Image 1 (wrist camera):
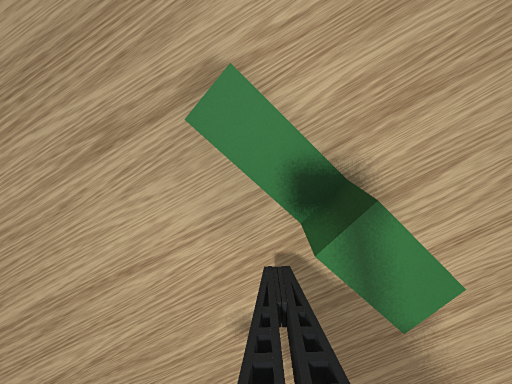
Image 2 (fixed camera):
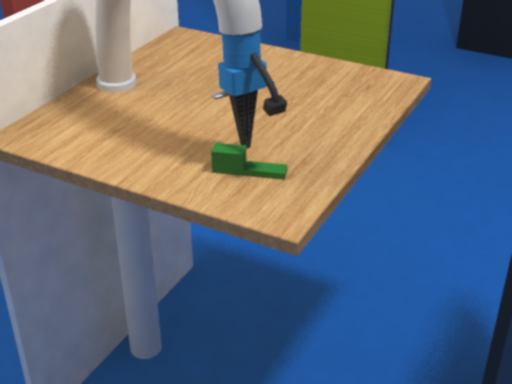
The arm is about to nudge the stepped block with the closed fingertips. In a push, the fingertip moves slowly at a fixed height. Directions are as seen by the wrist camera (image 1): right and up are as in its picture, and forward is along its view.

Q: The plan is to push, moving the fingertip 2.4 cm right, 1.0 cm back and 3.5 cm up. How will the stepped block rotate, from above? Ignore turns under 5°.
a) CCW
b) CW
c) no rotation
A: b

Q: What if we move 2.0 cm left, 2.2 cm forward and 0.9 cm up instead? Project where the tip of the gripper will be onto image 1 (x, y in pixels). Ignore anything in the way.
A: (240, 250)

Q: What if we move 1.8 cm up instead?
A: (276, 242)
